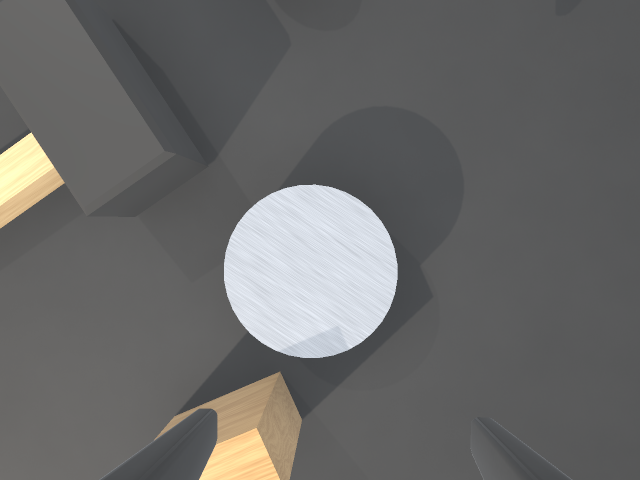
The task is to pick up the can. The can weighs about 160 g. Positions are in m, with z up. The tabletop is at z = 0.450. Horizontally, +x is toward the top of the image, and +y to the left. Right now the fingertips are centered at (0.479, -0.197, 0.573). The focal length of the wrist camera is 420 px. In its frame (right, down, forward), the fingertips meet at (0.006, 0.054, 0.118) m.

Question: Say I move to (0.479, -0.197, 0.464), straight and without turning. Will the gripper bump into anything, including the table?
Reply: Yes.

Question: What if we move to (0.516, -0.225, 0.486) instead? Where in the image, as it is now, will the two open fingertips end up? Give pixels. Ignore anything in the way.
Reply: (328, 264) and (478, 266)

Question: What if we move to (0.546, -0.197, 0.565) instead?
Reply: (221, 191) and (467, 192)

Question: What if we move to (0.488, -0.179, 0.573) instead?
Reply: (156, 391) and (406, 399)

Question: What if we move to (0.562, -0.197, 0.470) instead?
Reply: (274, 173) and (412, 173)

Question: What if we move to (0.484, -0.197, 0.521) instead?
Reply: (255, 352) and (431, 356)

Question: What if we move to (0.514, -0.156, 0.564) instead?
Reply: (94, 296) and (325, 300)

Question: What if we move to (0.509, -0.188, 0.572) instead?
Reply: (186, 320) and (439, 325)
